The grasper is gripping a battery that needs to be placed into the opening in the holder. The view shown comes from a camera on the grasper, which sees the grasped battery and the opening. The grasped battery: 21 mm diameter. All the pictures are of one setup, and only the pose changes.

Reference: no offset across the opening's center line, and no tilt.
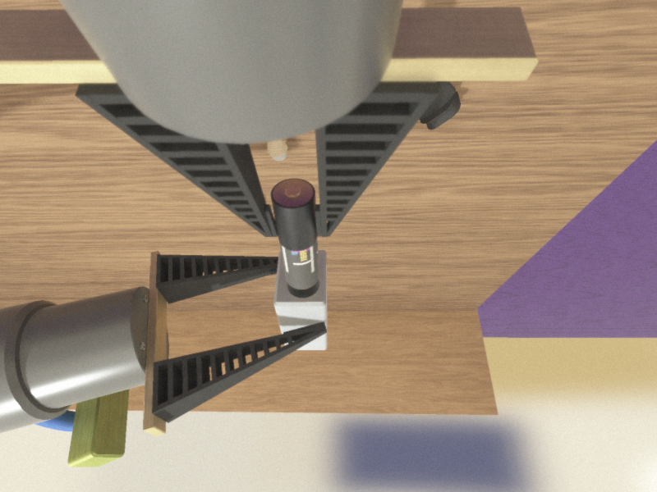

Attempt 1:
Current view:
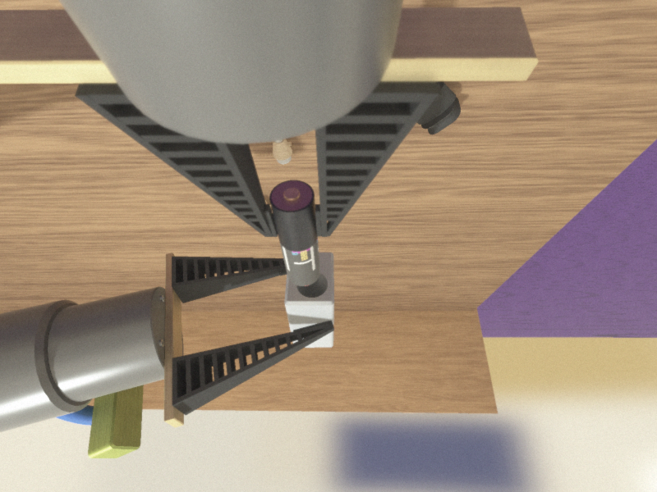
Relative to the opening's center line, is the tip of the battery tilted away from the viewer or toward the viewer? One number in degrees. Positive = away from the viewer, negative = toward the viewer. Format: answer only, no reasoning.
4

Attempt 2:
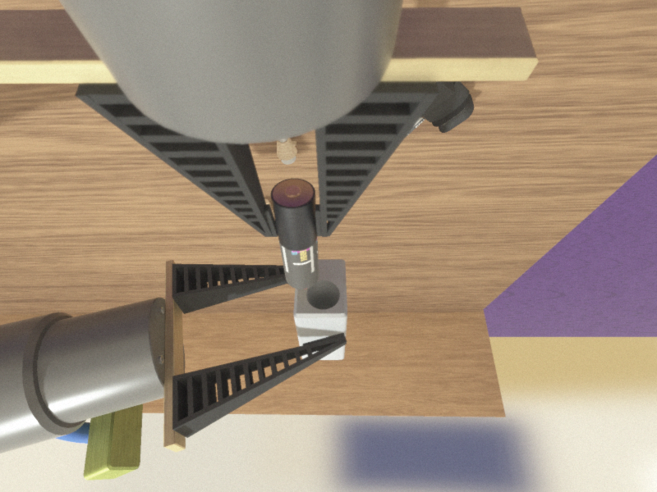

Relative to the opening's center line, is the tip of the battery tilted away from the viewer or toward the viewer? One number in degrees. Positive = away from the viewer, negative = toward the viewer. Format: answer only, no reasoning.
0

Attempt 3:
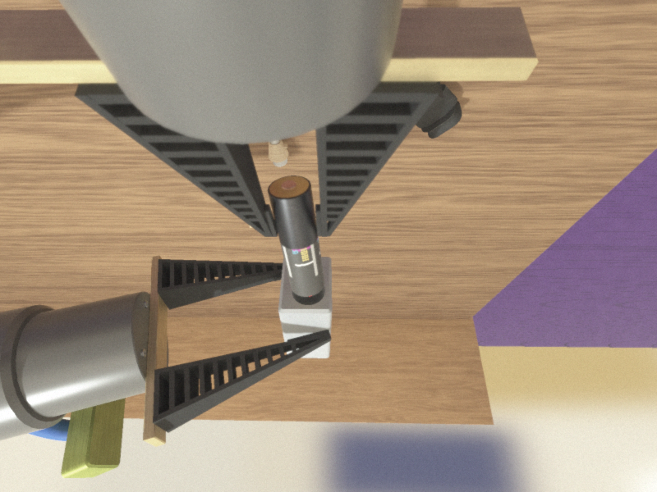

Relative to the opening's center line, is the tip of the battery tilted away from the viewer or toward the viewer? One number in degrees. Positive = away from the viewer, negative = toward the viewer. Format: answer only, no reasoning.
-9

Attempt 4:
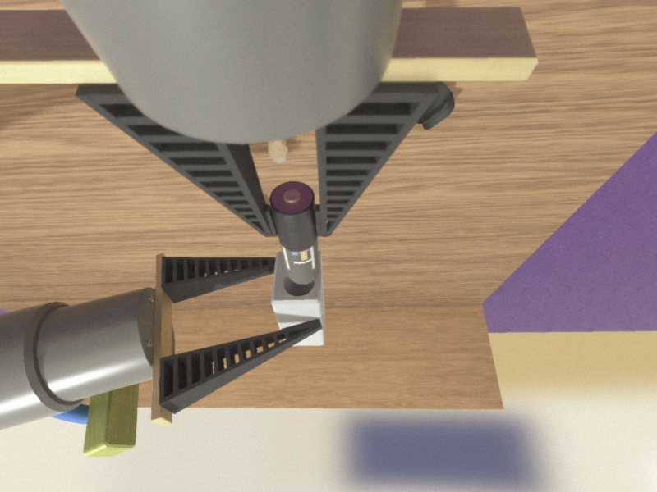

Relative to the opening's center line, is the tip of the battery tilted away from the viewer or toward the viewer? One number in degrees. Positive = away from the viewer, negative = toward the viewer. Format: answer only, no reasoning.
6

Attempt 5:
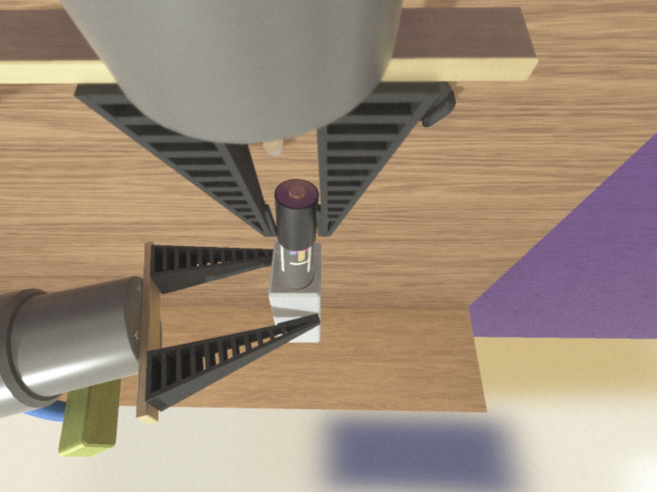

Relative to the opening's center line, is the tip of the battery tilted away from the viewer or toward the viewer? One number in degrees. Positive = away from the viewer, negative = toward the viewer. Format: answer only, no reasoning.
1

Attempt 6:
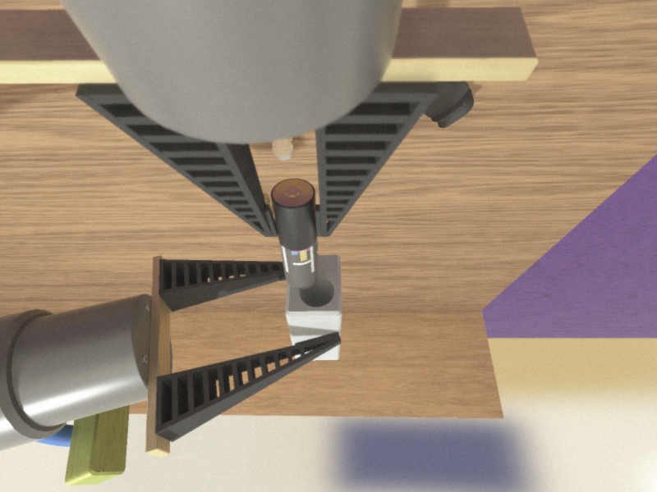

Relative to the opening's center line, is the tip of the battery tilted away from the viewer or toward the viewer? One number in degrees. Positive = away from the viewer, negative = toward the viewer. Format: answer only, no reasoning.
0
